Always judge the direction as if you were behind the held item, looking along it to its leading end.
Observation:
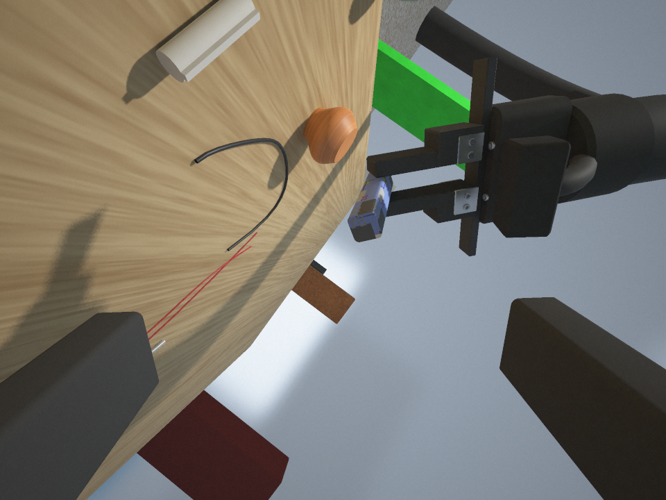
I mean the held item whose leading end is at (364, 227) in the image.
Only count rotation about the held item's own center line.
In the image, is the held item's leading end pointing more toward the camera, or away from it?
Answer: toward

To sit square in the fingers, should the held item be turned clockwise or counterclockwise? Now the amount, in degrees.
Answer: 14° counterclockwise

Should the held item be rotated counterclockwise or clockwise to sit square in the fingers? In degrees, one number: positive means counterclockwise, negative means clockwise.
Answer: 14
